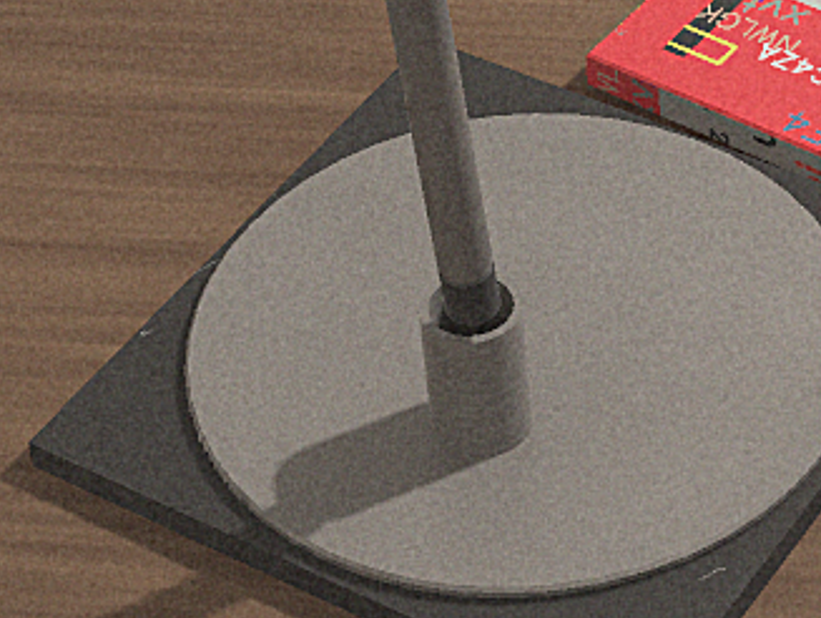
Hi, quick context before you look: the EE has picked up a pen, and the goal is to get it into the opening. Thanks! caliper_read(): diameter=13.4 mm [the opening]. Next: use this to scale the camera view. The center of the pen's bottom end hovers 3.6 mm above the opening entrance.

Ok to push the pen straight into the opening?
Not yet. Swing the pen's top 3° right and 6° farther from the camera, pivoting on its leading end. Shift the pen 0.45 cm farther from the camera. Then slide it straight in.
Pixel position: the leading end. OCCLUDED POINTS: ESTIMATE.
x=473, y=308
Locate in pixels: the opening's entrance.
x=470, y=305
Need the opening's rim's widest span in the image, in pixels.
87 px
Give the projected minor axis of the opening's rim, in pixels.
60 px
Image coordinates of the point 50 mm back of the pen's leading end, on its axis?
x=431, y=82
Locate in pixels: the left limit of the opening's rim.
x=427, y=310
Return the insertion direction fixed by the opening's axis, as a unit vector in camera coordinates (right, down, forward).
[0.07, 0.80, 0.60]
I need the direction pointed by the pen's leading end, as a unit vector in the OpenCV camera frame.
[0.12, 0.73, 0.67]
